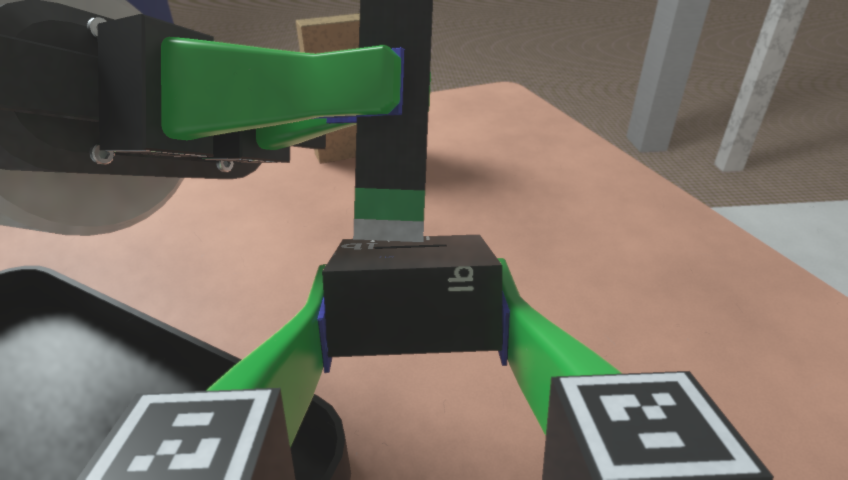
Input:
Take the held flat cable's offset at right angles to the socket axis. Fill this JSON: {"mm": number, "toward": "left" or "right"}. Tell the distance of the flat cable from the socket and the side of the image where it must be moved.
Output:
{"mm": 4.3, "toward": "right"}
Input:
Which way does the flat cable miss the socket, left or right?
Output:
left
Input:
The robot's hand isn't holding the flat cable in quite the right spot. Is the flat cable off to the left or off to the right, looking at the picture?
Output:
It's off to the left.
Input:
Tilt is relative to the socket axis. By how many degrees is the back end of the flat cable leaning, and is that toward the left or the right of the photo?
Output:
4°, toward the right.
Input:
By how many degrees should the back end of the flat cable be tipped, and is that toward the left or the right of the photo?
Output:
4°, toward the left.
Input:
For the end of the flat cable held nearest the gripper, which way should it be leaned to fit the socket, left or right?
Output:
left
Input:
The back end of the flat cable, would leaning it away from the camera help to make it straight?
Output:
No
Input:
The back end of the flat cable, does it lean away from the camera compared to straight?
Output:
Yes
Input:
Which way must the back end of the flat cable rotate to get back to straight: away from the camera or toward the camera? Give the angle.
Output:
Toward the camera, 6°
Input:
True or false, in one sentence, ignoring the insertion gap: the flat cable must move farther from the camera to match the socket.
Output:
True, it must move farther from the camera.
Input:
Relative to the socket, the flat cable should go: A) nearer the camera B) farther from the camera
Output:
B
